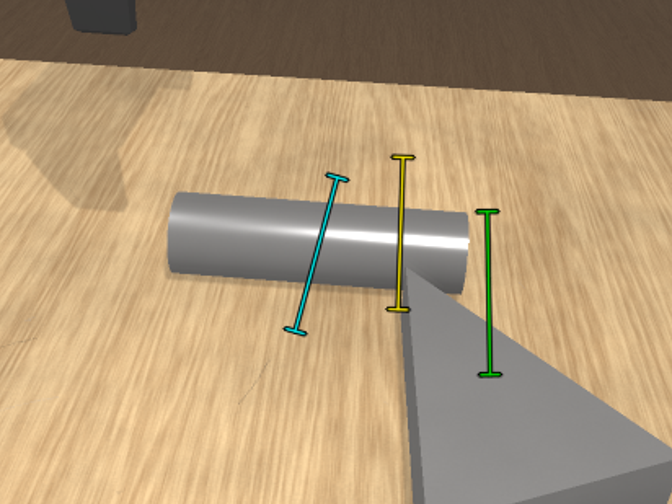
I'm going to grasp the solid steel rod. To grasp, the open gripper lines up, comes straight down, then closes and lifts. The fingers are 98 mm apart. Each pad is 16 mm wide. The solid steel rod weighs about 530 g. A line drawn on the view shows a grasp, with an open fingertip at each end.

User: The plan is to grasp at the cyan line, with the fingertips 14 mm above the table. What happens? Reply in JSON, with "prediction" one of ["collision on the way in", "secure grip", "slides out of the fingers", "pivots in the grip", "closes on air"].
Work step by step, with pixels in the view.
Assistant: Open fingertips: (295, 331) and (337, 177)
Way in: clear.
The fingers overlap it by 15 mm from their tips.
Width at the pads: 29 mm
Once gripped, the pads press on it head-on.
Weight: about 530 g
Center of mass: (319, 242), 0 mm horizontally from the middle of where it's gripped
The pads can hold that.
Answer: {"prediction": "secure grip"}
